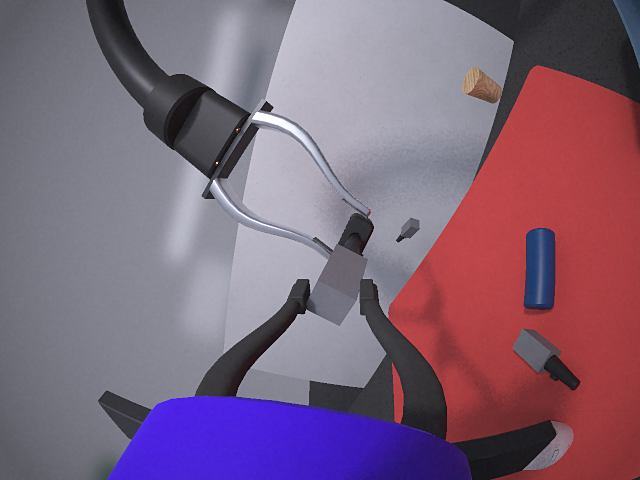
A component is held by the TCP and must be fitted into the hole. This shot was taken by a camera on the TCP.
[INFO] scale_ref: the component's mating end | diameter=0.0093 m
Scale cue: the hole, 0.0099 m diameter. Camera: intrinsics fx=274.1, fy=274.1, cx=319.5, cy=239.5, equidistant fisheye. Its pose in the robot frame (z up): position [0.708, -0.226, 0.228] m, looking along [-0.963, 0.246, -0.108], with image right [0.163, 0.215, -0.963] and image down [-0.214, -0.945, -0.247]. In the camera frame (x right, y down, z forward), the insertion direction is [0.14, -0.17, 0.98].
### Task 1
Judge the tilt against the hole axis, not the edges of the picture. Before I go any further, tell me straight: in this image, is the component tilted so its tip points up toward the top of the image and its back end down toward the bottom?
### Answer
Yes
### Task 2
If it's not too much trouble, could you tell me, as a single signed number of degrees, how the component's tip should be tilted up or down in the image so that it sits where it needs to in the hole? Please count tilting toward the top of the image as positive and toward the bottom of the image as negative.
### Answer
-16°
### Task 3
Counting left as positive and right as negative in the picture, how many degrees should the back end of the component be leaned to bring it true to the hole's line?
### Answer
-9°
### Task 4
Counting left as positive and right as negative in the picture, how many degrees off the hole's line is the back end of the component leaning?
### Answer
9°
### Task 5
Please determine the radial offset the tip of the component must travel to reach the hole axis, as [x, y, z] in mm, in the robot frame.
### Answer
[0.0, 0.0, -0.1]
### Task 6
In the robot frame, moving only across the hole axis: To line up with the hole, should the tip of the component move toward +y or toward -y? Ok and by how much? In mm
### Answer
0.0 mm
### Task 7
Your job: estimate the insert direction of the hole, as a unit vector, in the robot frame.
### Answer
[-0.88, 0.43, -0.20]
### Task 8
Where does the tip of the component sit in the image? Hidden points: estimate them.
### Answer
[355, 239]
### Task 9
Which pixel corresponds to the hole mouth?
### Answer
[355, 239]
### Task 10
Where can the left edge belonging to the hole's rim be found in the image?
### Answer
[348, 238]
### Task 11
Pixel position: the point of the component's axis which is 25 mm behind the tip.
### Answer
[348, 256]
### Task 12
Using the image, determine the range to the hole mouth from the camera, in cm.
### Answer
19.8 cm
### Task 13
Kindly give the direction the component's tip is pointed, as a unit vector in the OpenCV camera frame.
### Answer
[0.28, -0.42, 0.86]
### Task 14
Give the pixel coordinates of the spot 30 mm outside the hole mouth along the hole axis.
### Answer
[354, 247]
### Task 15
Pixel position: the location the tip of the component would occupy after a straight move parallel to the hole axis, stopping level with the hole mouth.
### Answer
[355, 239]
